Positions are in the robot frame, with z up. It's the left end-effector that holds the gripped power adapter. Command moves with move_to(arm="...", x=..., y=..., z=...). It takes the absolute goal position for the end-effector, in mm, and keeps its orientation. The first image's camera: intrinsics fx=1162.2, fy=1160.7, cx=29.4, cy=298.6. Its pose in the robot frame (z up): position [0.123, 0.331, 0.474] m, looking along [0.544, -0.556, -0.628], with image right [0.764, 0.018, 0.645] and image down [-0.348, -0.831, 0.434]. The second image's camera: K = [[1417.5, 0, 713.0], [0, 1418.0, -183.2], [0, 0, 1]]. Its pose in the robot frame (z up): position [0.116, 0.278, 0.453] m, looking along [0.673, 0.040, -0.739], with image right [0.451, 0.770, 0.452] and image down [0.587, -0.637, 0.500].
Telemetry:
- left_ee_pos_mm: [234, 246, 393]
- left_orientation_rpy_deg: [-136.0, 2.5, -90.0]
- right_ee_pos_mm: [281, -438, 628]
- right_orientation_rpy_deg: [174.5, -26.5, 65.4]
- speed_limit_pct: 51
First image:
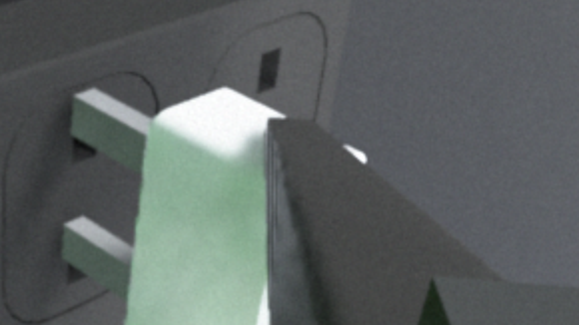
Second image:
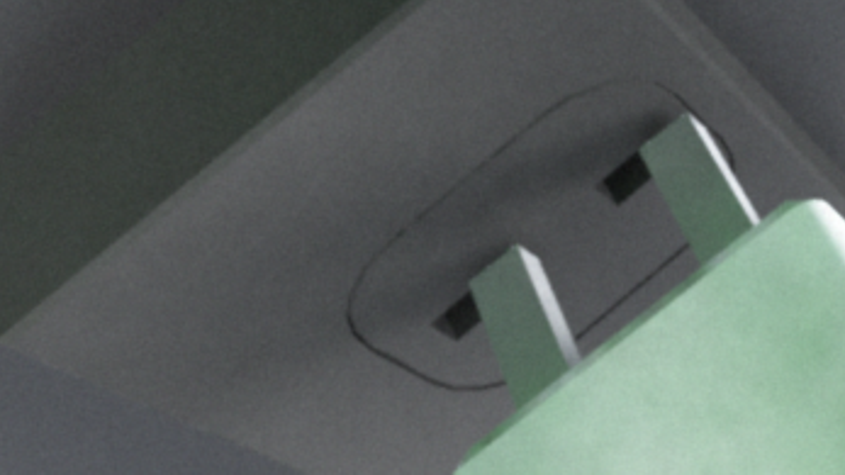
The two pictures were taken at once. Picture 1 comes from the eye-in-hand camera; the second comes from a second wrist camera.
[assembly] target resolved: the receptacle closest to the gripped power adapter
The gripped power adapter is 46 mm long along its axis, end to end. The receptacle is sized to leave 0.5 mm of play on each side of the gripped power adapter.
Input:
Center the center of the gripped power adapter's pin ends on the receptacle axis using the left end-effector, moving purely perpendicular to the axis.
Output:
move_to(arm="left", x=236, y=240, z=393)
